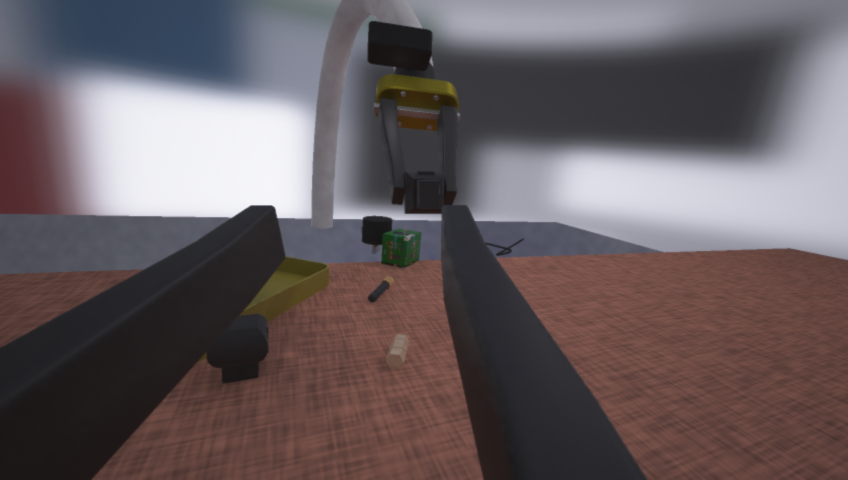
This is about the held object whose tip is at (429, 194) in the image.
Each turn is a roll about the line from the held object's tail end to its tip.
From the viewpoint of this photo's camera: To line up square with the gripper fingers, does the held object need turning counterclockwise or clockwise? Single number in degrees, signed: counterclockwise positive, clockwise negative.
-3

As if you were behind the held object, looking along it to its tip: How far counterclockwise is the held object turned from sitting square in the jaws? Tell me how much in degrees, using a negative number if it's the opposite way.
-3
